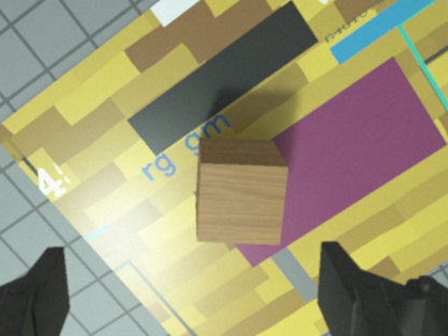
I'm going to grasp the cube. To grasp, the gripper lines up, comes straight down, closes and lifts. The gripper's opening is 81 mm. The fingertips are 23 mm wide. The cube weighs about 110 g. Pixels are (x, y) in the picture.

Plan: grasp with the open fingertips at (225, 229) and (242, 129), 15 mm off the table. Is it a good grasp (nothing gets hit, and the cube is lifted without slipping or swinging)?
Yes
